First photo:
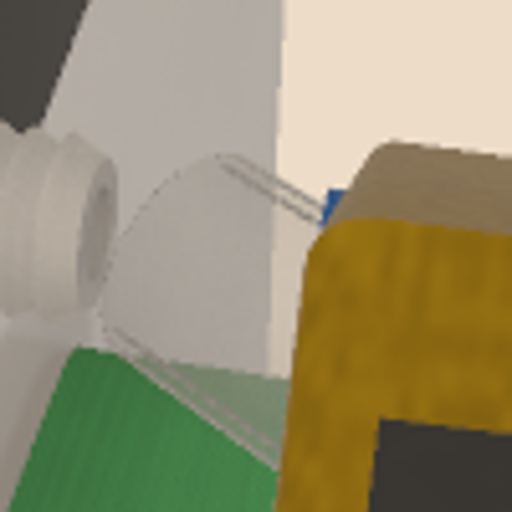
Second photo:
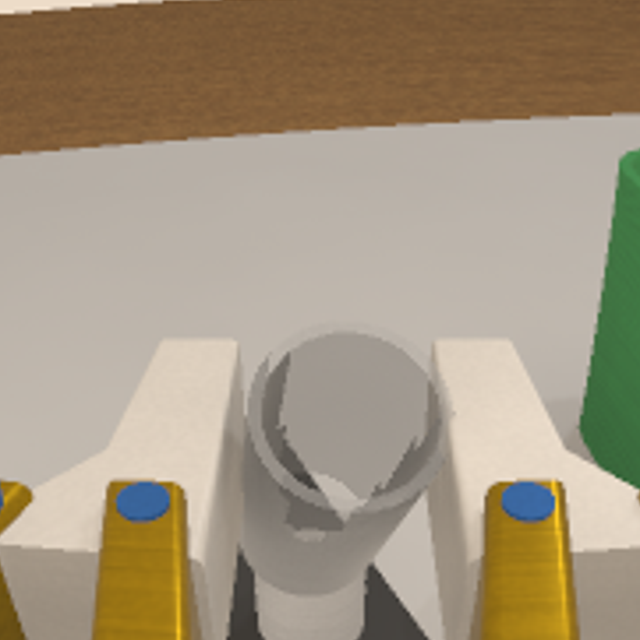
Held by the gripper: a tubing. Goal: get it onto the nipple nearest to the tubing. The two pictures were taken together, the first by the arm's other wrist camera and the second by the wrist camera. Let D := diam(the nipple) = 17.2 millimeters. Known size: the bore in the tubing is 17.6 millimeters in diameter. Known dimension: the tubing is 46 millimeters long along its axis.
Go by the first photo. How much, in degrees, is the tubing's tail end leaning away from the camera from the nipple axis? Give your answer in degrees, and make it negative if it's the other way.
-24
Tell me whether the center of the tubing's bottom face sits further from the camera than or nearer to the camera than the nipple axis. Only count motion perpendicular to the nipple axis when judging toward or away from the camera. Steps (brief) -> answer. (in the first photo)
The first photo: leading end at [184, 257], nipple at [98, 233]
The second photo: leading end at [308, 529], nipple at [309, 559]
Let g be the gap along the axis, d the offset away from the first photo's camera, and s the offset downward in the first photo
s ≈ 0.9 mm
In the first photo it looks 7.6 mm out along the axis: 0.97 g + 0.24 d = 7.6
In the second photo it looks -0.1 mm across the axis (right is positive): 0.56 d + 0.83 s = -0.1
Solving: g = 8.2 mm, d = -1.5 mm
Answer: nearer
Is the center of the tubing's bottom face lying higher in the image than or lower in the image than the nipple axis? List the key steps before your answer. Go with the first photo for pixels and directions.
Leading end at [184, 257], nipple at [98, 233]
Gap along the axis ≈ 8.2 mm
Pushed straight on, it lands at [93, 243]
Its miss has a component of 10.3 px toward the bottom of the picture
Scale that way ≈ 11.47 px/mm
Offset = 10.3 / 11.47 = 0.9 mm
Answer: lower
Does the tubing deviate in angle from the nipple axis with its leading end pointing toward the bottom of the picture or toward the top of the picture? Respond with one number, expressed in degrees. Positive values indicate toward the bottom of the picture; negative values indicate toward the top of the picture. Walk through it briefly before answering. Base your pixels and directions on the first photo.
Leading end at [184, 257]
10 mm back along its center line: [270, 315]
If it were straight, that would be at [298, 273]
The difference has a component of 44.7 px toward the bottom of the picture
At about 11.91 px/mm, that's 44.7 / 11.91 = 3.8 mm
Its tail end leans asin(3.8 / 10) = 22° that way, so its leading end points toward the top of the picture
Answer: -22
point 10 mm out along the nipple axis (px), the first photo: [208, 250]
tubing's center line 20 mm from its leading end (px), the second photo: [323, 489]
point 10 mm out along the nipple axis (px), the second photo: [308, 512]
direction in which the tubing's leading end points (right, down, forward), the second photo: [-0.12, 0.55, 0.82]
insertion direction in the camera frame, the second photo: [0.00, 0.91, 0.41]
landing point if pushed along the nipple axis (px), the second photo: [309, 567]
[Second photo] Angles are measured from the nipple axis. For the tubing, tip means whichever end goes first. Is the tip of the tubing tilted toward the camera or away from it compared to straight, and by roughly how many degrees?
Away from the camera, 32°
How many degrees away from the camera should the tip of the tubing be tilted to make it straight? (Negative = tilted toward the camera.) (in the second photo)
-32°
